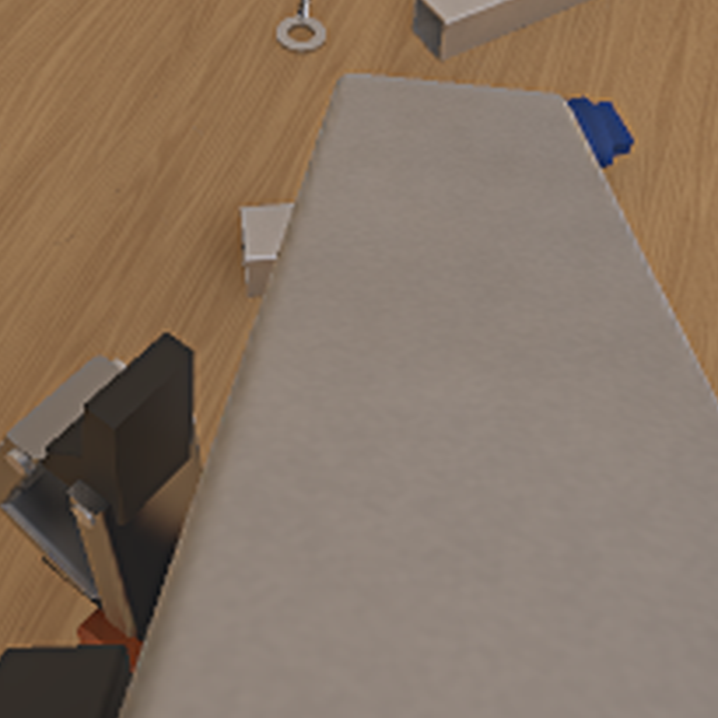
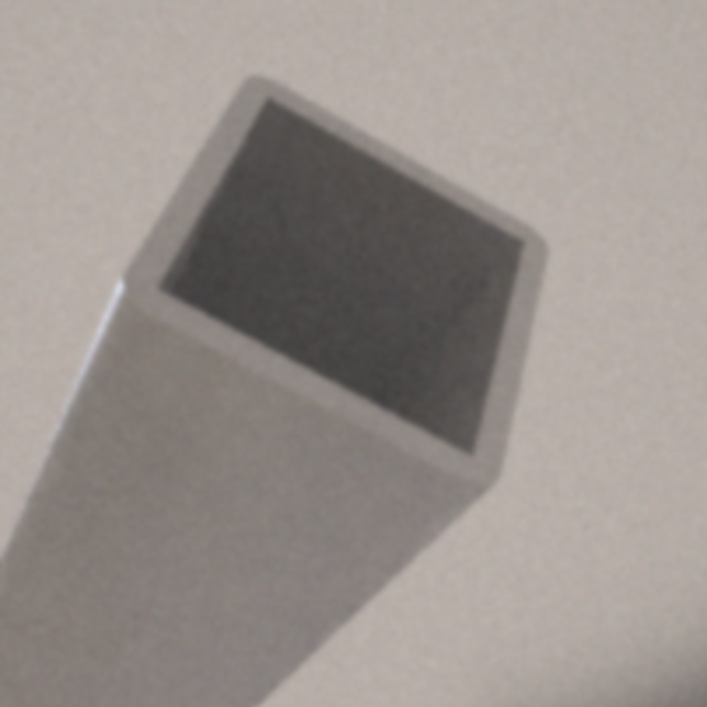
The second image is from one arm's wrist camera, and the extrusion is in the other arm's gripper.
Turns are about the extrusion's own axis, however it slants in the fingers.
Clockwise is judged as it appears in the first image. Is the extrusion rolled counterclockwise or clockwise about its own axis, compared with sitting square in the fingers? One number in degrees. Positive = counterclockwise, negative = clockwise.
-8

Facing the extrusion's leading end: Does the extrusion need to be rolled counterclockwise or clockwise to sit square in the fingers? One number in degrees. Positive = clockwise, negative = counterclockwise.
8

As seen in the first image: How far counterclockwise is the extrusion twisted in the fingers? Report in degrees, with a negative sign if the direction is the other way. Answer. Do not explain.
-8
